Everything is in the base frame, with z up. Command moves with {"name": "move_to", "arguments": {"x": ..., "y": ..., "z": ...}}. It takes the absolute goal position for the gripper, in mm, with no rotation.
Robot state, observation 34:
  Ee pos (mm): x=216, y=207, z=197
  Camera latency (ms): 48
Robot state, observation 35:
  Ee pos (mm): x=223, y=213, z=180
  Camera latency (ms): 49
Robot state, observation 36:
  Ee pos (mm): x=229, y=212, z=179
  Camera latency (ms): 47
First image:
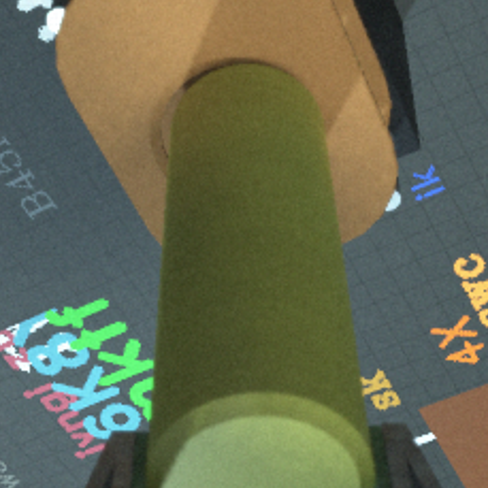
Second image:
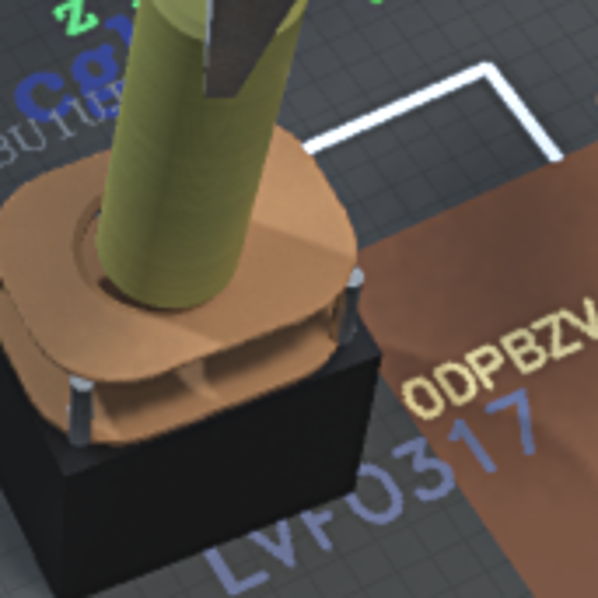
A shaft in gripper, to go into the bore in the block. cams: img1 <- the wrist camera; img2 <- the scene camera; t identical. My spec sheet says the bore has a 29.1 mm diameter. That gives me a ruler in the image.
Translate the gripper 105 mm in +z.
{"name": "move_to", "arguments": {"x": 229, "y": 212, "z": 284}}

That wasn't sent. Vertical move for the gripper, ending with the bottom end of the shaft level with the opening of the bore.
{"name": "move_to", "arguments": {"x": 229, "y": 212, "z": 177}}

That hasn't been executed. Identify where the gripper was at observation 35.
x=223, y=213, z=180

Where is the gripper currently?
x=229, y=212, z=179
